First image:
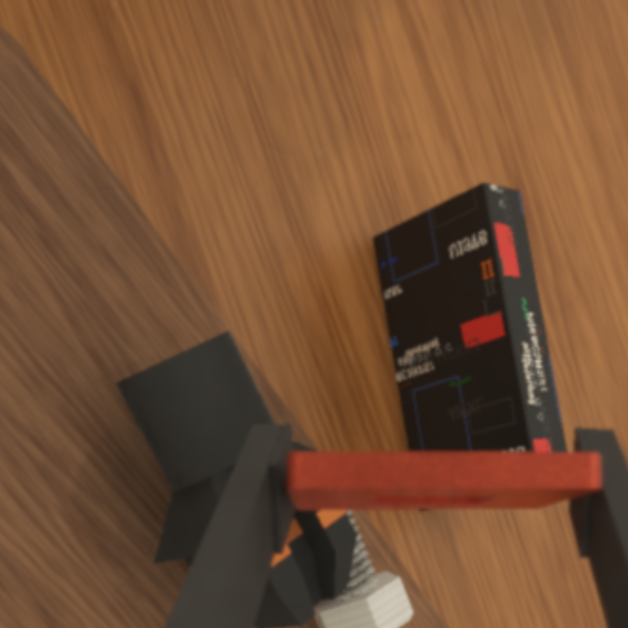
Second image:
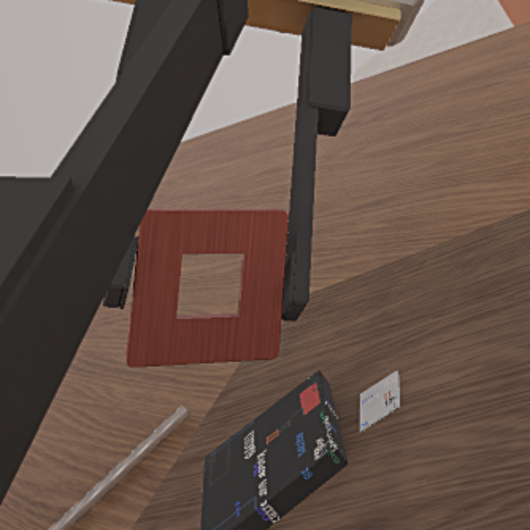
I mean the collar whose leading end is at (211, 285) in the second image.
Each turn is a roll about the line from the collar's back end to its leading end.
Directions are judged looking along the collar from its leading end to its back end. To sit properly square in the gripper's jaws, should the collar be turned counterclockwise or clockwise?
clockwise
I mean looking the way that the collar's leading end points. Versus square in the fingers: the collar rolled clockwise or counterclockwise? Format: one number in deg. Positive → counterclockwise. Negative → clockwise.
-6
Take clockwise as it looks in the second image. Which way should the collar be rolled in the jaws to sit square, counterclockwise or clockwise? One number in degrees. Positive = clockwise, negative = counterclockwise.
6
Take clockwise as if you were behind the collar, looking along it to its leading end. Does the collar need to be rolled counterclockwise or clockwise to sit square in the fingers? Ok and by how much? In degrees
counterclockwise, 6 degrees
